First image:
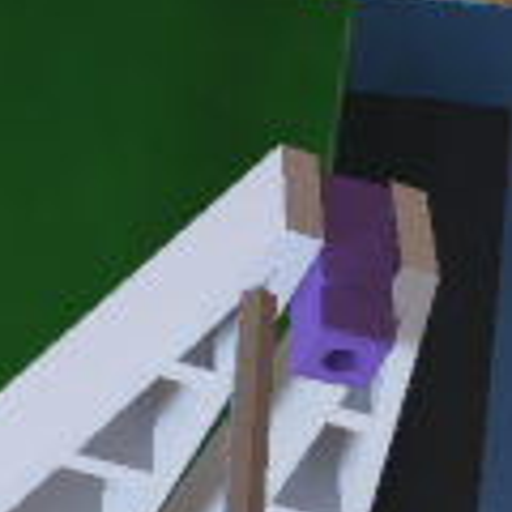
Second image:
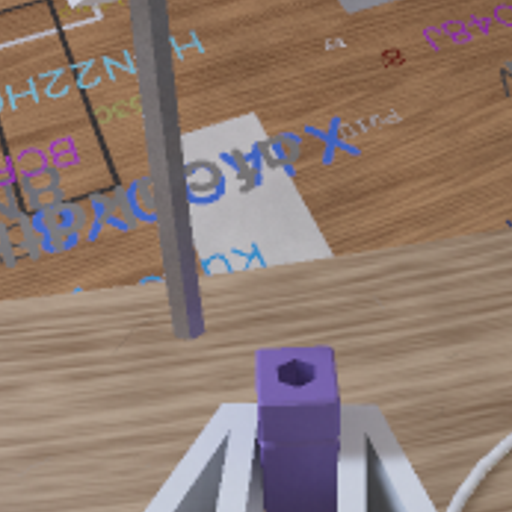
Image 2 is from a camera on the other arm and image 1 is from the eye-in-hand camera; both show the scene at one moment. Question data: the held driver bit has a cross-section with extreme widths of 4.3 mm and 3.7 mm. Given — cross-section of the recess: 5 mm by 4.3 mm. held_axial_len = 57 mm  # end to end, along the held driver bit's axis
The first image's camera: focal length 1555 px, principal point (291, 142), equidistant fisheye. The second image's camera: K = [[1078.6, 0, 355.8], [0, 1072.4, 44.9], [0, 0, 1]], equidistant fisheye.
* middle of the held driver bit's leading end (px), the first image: (258, 297)
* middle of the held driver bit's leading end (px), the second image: (188, 330)
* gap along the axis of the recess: 0.2 mm
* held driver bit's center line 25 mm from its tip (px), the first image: (244, 503)
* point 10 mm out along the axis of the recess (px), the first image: (343, 437)
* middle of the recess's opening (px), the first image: (342, 361)
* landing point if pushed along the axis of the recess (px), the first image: (258, 295)
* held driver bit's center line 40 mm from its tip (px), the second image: (150, 27)
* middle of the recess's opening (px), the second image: (296, 373)
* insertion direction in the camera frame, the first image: [0.00, -0.72, 0.69]
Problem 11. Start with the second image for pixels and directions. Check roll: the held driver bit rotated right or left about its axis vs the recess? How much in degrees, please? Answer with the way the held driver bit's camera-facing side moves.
Can't tell exactly from this view: somewhere between 3 degrees right and 31 degrees right. I'd look again from closer, or from another side.
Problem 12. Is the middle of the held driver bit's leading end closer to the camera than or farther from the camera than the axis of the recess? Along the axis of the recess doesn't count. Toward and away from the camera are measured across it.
farther
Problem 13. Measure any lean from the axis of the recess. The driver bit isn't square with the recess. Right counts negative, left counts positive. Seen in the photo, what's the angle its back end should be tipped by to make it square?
-2°
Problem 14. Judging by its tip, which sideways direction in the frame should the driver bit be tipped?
Left
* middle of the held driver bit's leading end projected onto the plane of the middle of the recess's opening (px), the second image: (189, 332)
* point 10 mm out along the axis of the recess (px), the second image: (294, 306)
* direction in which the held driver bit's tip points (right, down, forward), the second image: [0.02, 0.90, 0.43]
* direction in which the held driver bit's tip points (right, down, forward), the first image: [0.04, -0.72, 0.69]
